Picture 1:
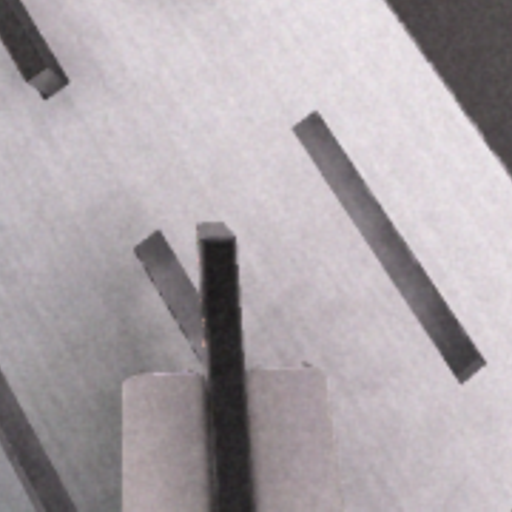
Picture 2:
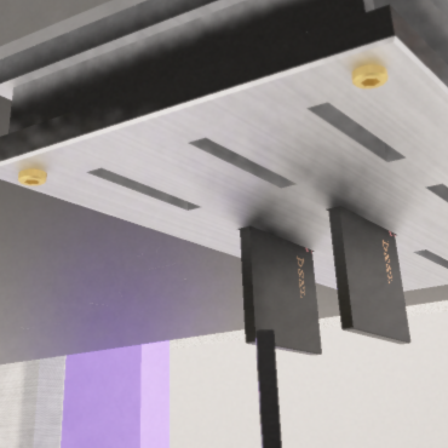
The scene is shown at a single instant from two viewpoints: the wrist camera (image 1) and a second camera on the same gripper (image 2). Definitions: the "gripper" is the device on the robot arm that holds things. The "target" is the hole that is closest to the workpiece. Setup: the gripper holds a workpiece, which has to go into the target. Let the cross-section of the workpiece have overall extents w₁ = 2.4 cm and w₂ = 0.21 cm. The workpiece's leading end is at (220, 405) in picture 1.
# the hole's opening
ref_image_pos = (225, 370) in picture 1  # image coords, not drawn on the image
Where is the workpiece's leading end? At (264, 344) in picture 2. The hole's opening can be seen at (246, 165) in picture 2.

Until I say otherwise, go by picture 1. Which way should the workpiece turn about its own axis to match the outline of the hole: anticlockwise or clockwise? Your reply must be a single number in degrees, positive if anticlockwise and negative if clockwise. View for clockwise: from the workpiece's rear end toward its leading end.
31.4
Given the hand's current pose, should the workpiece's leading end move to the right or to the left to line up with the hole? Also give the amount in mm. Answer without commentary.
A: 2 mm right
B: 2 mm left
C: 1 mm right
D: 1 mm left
C
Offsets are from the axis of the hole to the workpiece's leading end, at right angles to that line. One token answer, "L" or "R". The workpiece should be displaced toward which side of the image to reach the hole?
R
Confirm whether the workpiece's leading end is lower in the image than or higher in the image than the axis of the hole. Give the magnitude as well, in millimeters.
0 mm
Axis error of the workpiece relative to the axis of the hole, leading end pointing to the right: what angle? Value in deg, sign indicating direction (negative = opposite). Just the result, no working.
0.0
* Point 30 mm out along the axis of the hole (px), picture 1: (236, 421)
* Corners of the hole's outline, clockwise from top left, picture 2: (187, 142), (205, 137), (297, 184), (280, 188)
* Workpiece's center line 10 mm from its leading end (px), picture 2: (269, 432)
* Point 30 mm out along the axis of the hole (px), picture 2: (259, 398)
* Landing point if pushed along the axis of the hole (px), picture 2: (253, 165)
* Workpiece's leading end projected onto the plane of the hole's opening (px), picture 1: (214, 366)
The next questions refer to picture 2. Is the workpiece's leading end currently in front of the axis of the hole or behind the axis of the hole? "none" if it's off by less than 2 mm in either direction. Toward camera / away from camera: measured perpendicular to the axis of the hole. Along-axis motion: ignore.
none
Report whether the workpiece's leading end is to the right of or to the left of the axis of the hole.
Right
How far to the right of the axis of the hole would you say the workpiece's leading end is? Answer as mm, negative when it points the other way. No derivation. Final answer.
1
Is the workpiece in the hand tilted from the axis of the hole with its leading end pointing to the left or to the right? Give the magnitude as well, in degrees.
0.0°
